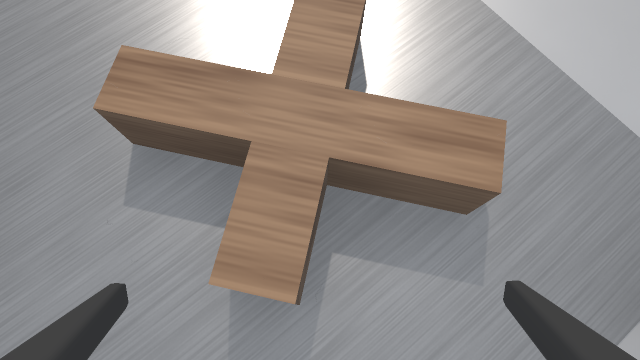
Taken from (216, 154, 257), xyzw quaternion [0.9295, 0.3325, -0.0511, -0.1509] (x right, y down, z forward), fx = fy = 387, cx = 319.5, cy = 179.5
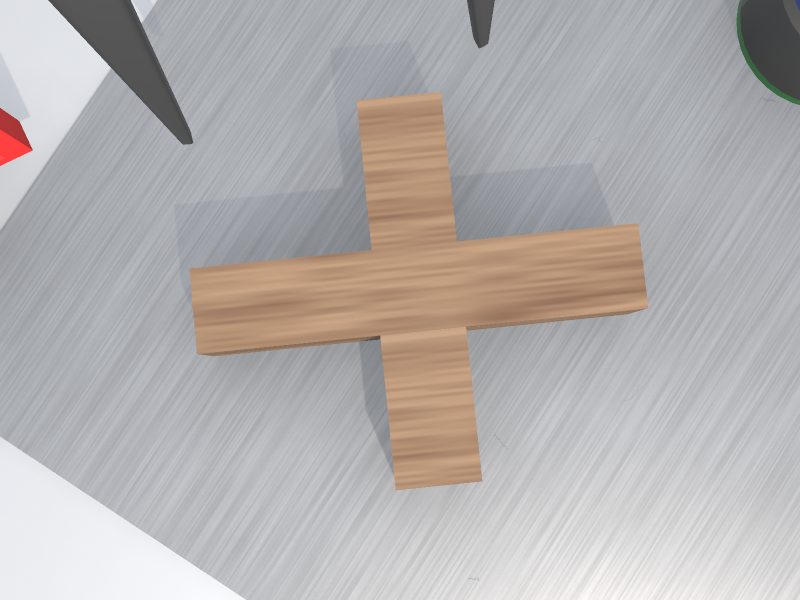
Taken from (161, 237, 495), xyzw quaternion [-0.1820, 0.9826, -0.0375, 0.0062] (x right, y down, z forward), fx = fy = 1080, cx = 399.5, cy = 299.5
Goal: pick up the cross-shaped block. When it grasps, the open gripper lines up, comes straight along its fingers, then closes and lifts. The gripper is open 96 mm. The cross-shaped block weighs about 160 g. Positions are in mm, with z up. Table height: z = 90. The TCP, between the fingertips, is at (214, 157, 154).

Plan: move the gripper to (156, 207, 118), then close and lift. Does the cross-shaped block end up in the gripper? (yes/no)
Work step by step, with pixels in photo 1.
Open fingertips: (165, 102) and (403, 101)
Their height above the table: 28 mm
Way in: a finger hits the cross-shaped block at (155, 110).
Answer: no

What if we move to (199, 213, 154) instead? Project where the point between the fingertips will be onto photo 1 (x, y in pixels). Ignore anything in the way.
(398, 110)
